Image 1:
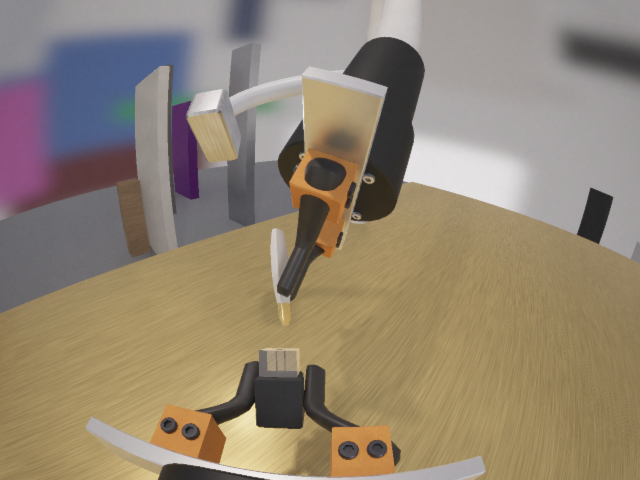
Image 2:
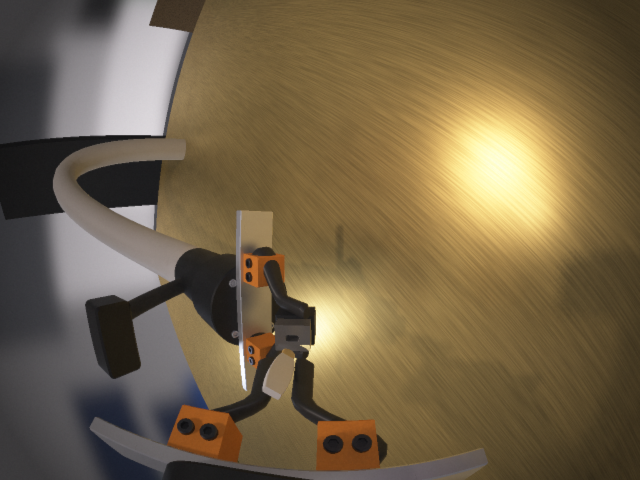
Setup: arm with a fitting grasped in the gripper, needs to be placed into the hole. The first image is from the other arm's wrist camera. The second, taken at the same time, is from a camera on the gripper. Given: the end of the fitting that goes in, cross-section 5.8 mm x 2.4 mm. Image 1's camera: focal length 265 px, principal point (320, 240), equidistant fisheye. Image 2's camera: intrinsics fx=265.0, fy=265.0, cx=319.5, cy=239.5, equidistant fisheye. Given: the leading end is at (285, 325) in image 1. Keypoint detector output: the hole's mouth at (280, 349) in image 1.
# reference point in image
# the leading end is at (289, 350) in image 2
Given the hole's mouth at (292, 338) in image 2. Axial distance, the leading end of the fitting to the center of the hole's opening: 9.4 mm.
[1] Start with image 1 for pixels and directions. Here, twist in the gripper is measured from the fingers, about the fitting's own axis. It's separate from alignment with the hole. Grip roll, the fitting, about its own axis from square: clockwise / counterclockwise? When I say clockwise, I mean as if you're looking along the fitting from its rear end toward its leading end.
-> Clockwise
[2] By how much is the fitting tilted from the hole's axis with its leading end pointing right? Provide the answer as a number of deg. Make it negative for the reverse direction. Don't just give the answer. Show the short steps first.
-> Leading end at (285, 325)
30 mm back along its center line: (279, 252)
If it were straight, that would be at (286, 251)
The difference has a component of 6.6 px left
At about 2.42 px/mm, that's 6.6 / 2.42 = 2.7 mm
Its rear end leans asin(2.7 / 30) = 5° that way, so its leading end points right
So: 5
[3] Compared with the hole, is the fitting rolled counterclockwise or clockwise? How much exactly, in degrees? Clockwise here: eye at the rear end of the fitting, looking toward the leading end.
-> 30 degrees clockwise
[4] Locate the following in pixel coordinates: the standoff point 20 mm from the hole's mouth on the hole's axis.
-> (280, 298)
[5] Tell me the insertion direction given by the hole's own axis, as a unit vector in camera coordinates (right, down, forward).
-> [0.03, 0.94, -0.35]
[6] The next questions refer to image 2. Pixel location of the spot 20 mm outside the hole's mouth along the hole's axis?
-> (285, 357)
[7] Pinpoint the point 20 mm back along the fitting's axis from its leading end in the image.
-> (282, 368)
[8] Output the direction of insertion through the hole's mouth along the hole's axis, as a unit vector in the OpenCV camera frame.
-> [0.03, -0.03, 1.00]
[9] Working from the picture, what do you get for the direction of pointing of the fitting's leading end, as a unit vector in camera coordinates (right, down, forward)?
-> [0.03, 0.06, 1.00]
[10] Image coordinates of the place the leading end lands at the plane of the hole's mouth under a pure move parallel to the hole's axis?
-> (292, 342)
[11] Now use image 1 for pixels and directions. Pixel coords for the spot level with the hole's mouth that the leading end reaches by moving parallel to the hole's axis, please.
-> (286, 349)
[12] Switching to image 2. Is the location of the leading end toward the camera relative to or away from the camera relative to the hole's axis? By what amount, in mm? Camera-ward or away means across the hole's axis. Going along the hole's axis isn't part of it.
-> 2.0 mm away
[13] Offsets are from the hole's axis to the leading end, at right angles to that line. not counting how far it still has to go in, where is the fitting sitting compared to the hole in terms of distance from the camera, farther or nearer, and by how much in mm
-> farther, 2.0 mm
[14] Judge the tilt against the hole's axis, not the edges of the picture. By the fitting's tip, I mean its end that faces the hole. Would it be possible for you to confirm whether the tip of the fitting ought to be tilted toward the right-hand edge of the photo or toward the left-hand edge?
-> It ought to be tilted toward the left-hand edge.
